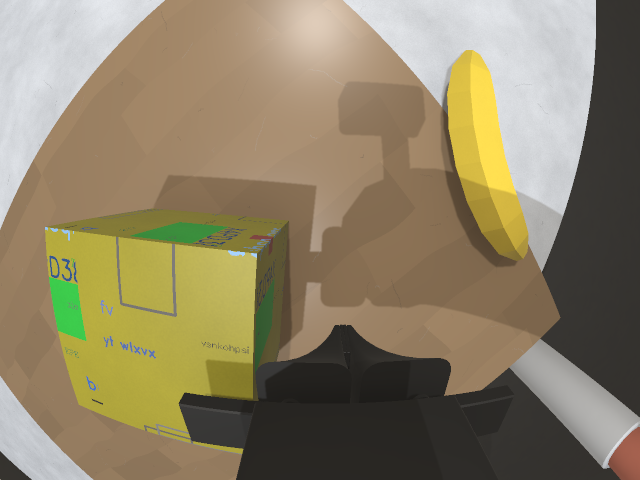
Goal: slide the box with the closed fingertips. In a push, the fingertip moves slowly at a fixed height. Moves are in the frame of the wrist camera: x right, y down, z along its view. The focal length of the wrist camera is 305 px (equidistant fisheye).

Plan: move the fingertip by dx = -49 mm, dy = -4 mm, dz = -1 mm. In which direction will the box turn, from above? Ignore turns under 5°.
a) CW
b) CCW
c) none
c

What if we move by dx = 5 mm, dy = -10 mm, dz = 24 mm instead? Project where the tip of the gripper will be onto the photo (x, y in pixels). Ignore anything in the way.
(349, 305)

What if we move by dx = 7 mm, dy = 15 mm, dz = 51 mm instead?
(348, 335)

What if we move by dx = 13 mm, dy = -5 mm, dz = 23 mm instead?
(365, 313)

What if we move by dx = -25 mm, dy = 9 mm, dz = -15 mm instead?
(280, 373)

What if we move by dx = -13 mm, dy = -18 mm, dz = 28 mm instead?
(313, 288)
